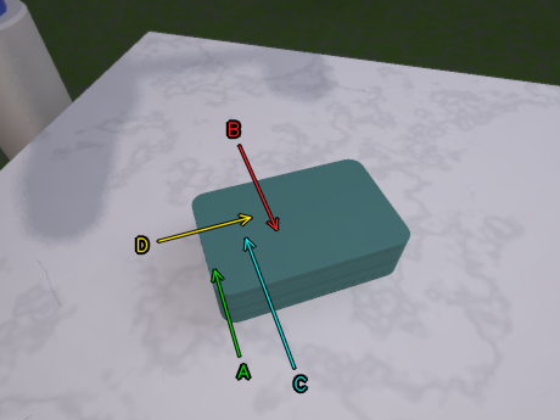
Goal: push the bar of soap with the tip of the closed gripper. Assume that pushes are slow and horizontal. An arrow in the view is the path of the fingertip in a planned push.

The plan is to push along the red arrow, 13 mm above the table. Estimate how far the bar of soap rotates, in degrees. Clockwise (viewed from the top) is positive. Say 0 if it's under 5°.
-9
